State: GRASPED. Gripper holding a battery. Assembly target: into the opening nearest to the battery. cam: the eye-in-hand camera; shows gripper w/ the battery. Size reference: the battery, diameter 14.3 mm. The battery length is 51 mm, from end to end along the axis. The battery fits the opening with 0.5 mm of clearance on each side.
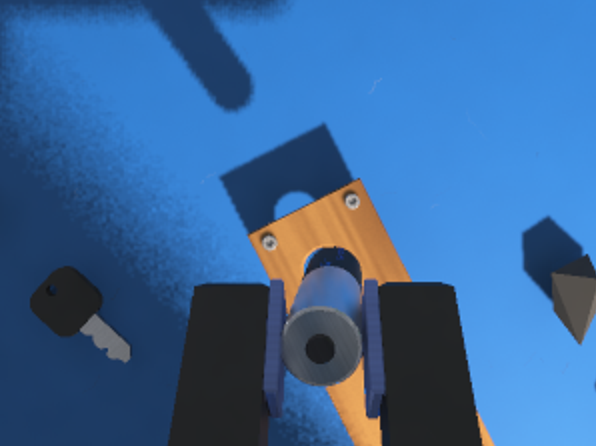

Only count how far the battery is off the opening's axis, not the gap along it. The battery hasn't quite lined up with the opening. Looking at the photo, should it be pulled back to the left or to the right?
It should be pulled back to the left.
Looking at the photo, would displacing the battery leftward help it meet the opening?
Yes
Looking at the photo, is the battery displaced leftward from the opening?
No
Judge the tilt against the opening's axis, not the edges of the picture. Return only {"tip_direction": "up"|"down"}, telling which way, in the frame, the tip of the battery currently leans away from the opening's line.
{"tip_direction": "up"}
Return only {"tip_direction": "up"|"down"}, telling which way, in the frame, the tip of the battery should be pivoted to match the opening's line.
{"tip_direction": "down"}
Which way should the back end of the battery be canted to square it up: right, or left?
It should be canted right.
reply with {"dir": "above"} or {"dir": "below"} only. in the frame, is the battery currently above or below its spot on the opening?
{"dir": "above"}
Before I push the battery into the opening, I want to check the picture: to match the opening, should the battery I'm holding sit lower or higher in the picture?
lower
